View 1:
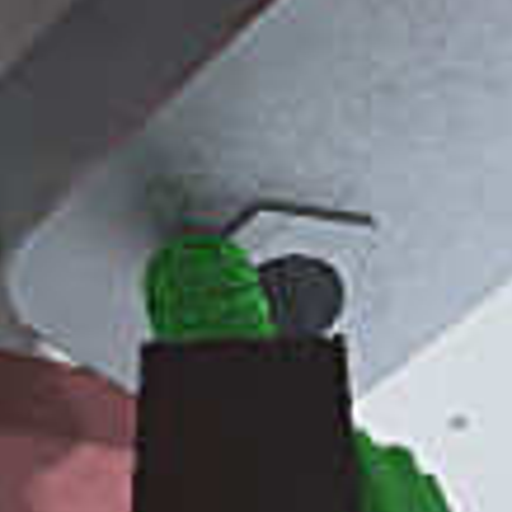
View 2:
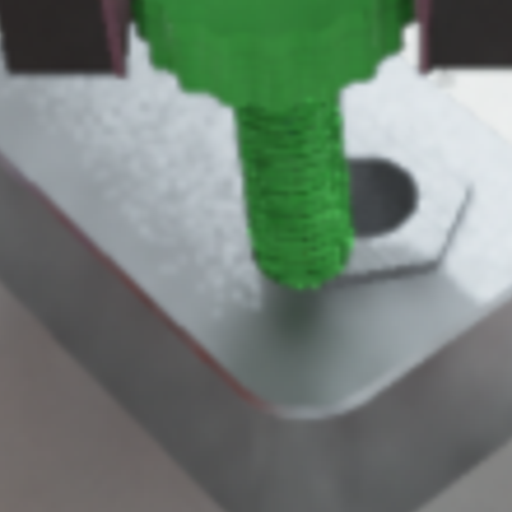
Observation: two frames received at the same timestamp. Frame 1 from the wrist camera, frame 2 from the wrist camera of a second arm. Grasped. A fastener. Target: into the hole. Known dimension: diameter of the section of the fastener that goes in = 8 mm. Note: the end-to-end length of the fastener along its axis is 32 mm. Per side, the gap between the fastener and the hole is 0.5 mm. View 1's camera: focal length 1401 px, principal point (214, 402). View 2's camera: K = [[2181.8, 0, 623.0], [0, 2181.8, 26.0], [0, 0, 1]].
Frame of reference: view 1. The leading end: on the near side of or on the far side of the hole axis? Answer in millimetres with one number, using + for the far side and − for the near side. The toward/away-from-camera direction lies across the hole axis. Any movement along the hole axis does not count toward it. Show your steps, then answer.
View 1: leading end at (197, 278), hole at (284, 304)
View 2: leading end at (302, 250), hole at (363, 196)
Let g be the gap along the axis, d the offset away from view 1's camera, and s the offset to the right in view 1
s ≈ -5.2 mm
In view 1 it looks -3.8 mm out along the axis: 0.66 g + 0.75 d + 0.03 s = -3.8
In view 2 it looks -4.8 mm across the axis (right is positive): 0.98 d - 0.18 s = -4.8
Solving: g = 1.1 mm, d = -5.9 mm
Answer: -5.9
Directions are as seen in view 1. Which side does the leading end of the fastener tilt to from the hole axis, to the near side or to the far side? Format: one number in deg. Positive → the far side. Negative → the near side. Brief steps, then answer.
If it were straight, the fastener would be seen about 39° from end-on
It's seen about 38° from end-on
Its tail end leans 39 - 38 = 1° to the near side, so its leading end points to the far side
Answer: 1
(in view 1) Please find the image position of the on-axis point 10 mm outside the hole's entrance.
(318, 398)
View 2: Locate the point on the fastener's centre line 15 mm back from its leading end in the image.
(288, 115)
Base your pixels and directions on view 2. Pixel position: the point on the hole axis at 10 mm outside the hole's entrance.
(360, 108)
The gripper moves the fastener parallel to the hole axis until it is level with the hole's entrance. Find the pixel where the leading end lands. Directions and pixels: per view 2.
(302, 260)
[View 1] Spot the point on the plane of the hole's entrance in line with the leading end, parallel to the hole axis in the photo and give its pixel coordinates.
(194, 268)
